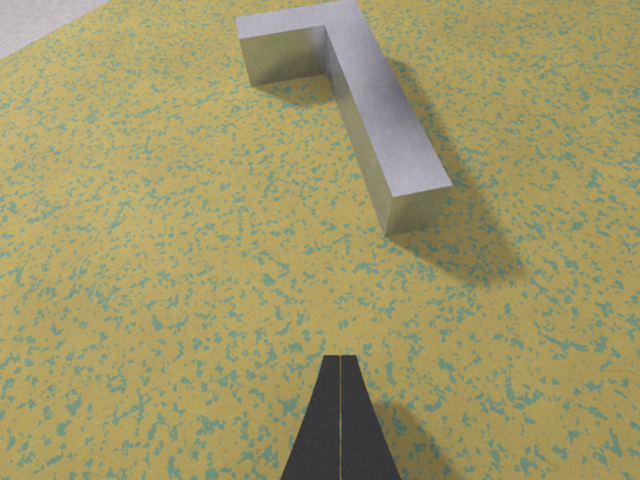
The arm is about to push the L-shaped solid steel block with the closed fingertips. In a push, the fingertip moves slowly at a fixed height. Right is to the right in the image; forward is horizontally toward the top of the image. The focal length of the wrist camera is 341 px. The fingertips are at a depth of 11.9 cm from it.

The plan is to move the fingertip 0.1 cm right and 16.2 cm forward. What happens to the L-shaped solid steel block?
It slides along with almost no turn.

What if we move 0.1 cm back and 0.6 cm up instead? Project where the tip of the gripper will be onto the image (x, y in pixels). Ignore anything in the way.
(340, 361)

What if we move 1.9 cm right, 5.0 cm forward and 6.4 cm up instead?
(407, 109)

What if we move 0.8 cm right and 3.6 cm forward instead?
(357, 267)

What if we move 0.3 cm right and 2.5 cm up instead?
(351, 343)

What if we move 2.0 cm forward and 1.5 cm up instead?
(338, 292)
